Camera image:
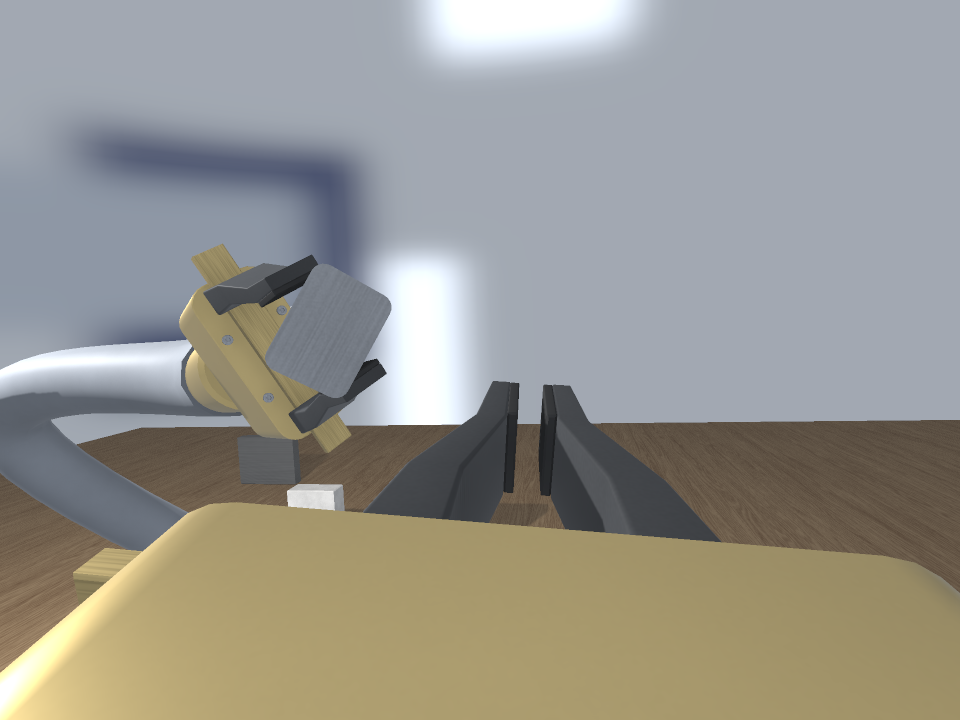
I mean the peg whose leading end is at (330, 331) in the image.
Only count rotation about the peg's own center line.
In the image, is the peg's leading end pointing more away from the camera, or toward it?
Toward
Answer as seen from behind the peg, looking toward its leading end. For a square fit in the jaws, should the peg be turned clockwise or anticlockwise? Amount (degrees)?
30 degrees anticlockwise
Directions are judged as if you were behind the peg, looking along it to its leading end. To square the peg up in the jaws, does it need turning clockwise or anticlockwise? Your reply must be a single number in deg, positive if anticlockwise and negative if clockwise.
30
